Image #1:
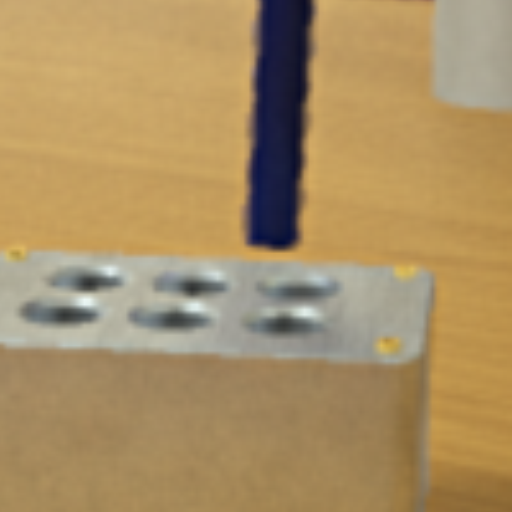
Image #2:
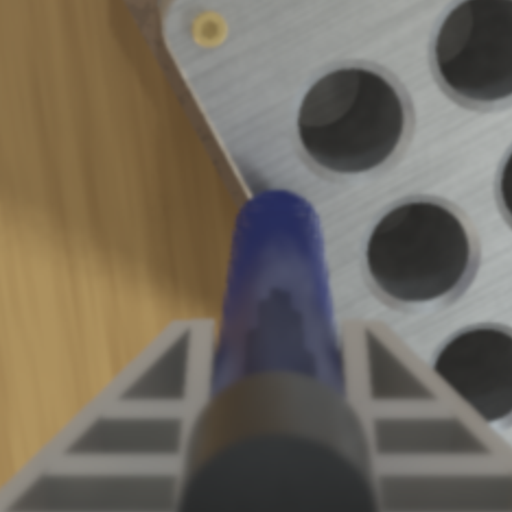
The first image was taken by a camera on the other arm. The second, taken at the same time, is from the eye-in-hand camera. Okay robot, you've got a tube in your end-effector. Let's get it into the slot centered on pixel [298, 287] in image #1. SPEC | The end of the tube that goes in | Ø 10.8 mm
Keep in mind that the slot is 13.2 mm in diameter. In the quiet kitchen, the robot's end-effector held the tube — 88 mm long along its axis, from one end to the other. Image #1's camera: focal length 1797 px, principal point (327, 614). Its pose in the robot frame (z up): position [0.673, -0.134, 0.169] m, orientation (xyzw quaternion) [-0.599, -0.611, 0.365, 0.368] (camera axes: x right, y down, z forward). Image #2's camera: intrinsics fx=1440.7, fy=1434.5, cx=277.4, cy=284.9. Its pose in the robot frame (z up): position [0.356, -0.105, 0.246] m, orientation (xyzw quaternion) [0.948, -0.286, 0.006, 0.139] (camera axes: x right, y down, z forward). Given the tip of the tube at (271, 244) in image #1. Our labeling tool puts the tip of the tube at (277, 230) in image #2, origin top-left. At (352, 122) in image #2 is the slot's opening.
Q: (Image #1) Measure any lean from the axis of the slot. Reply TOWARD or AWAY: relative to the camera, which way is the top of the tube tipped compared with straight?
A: AWAY
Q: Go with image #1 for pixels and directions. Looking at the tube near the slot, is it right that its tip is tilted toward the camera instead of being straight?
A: Yes
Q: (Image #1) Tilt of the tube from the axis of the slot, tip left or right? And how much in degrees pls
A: 4 degrees left
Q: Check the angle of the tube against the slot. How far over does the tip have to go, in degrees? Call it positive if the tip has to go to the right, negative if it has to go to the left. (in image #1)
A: +4°
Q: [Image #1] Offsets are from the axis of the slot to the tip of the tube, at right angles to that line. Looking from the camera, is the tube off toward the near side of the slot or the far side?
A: Far side
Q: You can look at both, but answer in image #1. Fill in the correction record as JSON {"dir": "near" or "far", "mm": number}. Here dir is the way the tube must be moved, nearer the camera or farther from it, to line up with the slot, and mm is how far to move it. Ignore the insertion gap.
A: {"dir": "near", "mm": 15}
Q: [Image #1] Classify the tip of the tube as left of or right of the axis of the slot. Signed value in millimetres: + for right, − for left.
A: -5
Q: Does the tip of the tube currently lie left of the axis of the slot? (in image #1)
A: yes
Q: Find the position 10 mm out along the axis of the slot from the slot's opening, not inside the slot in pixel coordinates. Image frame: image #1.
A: (299, 231)
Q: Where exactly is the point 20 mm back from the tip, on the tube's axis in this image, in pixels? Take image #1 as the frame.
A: (278, 133)
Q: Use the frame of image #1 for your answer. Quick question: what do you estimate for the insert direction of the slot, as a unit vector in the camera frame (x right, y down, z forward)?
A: [-0.01, 0.89, 0.46]
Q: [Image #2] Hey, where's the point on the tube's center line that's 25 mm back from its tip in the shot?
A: (277, 281)
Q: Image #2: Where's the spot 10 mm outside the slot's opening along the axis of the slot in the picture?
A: (364, 135)
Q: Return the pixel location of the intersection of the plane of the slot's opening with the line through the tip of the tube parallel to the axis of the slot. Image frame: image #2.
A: (275, 224)
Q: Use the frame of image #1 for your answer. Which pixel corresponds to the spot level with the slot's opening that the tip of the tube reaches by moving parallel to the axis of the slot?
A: (271, 262)
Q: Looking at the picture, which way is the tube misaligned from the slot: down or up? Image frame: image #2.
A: Down
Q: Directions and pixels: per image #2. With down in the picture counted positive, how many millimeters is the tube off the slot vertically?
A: 13 mm
